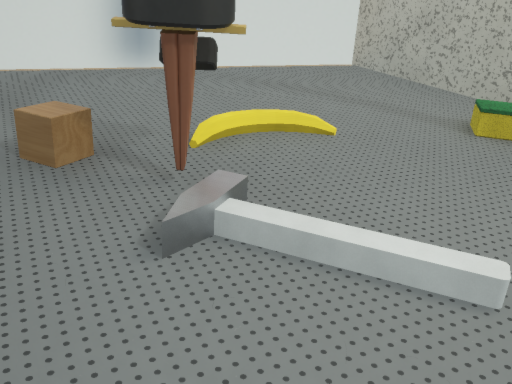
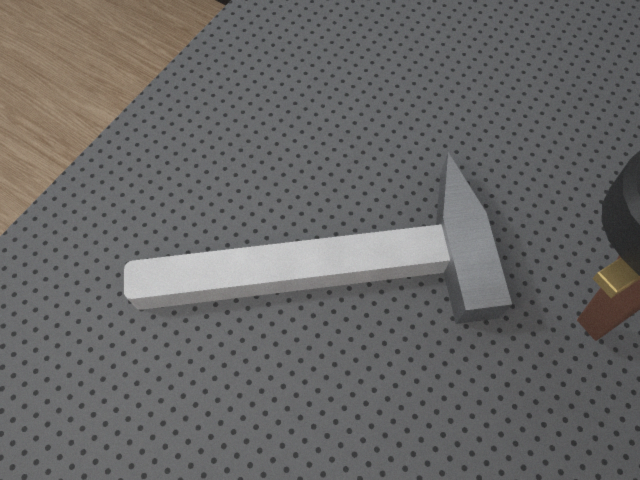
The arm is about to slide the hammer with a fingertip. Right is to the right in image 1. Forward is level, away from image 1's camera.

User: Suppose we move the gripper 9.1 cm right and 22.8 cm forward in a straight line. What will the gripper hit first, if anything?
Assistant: The banana
